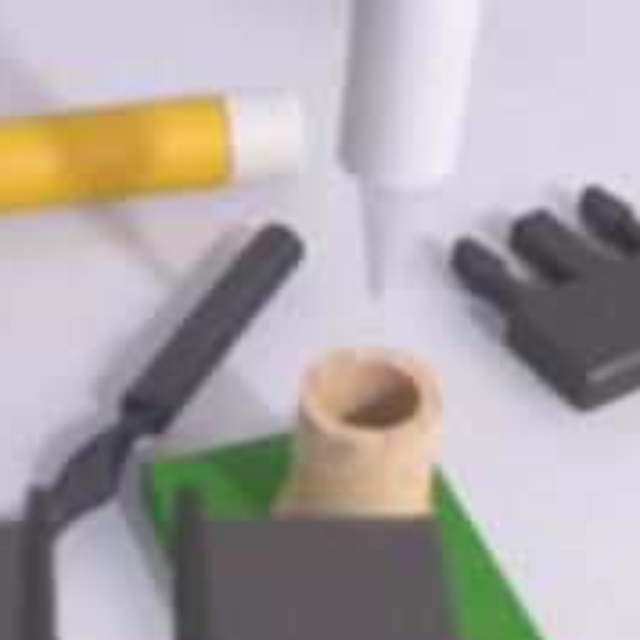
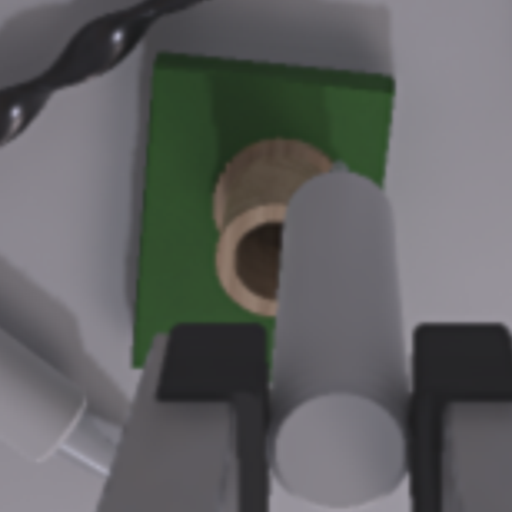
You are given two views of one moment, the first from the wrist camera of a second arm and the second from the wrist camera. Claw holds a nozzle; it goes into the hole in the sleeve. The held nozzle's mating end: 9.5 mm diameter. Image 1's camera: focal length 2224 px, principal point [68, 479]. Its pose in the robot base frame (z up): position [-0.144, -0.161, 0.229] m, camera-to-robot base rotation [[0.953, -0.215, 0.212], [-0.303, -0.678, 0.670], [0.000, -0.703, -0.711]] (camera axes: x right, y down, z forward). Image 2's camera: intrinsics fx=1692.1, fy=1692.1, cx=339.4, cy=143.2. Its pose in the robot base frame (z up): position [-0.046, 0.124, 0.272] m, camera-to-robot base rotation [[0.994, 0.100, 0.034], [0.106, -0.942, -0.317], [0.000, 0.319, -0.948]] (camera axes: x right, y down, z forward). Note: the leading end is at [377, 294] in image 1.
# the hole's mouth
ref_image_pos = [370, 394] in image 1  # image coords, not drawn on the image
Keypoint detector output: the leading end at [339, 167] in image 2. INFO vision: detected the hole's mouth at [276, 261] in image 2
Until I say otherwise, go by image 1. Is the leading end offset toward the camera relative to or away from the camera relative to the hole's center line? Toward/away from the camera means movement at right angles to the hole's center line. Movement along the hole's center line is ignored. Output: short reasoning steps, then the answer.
Image 1: leading end at [377, 294], hole at [370, 394]
Image 2: leading end at [339, 167], hole at [276, 261]
Let g be the gap along the axis, d the offset away from image 1's camera, and s the offset to the right in image 1
s ≈ -0.9 mm
In image 1 it looks 13.2 mm out along the axis: 0.74 g + 0.68 d = 13.2
In image 2 it looks -14.7 mm out along the axis: 0.39 g - 0.81 d + 0.44 s = -14.7
Solving: g = 1.1 mm, d = 18.2 mm
=> away
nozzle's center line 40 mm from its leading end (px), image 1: [409, 39]
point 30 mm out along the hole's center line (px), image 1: [395, 208]
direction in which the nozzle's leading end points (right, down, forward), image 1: [0.00, 0.70, 0.71]
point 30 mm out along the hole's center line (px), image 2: [268, 346]
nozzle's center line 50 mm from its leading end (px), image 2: [339, 305]
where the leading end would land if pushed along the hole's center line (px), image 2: [339, 164]
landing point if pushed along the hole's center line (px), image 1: [376, 301]
